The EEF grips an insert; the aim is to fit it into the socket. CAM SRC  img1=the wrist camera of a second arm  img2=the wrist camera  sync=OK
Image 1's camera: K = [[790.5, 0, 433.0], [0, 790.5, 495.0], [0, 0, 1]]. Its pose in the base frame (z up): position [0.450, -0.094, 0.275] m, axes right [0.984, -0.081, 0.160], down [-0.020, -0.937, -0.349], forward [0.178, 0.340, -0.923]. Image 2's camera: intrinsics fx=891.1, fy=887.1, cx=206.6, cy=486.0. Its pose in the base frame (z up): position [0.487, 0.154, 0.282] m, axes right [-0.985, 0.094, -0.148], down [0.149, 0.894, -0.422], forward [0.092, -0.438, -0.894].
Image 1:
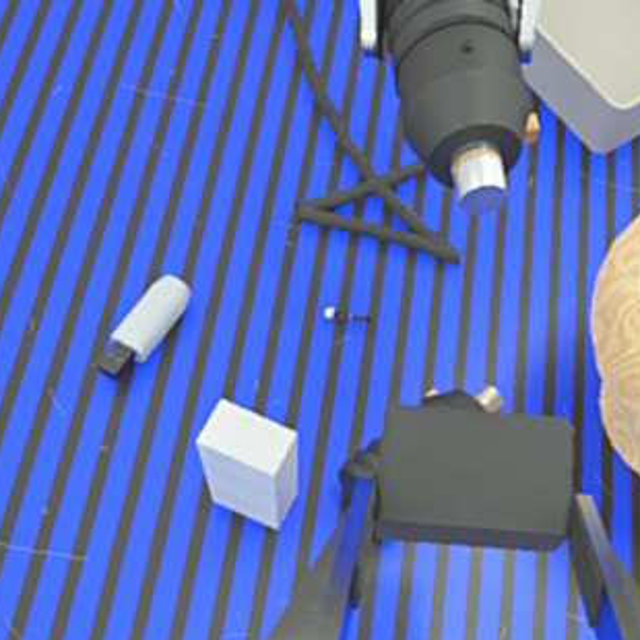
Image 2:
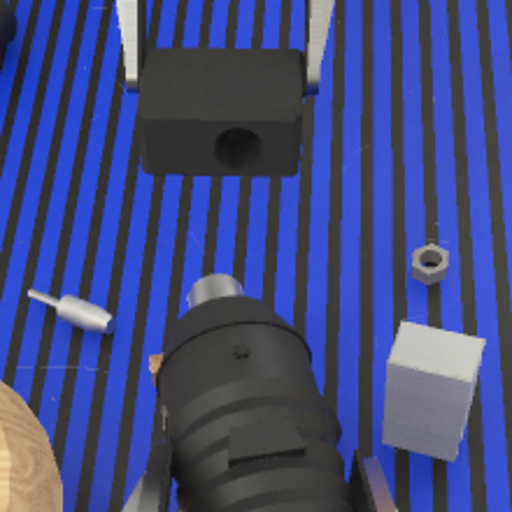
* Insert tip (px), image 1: (483,200)
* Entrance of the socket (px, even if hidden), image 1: (454,421)
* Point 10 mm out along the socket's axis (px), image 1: (457,380)
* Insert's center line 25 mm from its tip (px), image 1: (465,112)
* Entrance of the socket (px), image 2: (238,149)
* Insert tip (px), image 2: (214,292)
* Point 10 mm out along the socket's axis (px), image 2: (236,176)
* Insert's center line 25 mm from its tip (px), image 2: (236,384)
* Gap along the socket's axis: 53.9 mm
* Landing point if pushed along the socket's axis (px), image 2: (226,131)
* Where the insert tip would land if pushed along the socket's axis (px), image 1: (469,414)
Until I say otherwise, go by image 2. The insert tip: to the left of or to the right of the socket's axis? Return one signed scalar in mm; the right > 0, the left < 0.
-3.3
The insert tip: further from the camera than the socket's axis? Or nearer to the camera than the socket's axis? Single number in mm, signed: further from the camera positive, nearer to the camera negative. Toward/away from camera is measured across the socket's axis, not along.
-5.0
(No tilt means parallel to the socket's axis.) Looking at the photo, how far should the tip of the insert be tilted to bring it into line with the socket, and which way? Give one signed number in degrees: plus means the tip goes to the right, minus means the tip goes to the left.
13°
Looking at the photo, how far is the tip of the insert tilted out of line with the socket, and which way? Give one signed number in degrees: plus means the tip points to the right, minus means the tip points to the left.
-13°
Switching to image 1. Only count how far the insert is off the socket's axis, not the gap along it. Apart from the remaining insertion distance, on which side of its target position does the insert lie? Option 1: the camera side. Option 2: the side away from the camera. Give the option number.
1
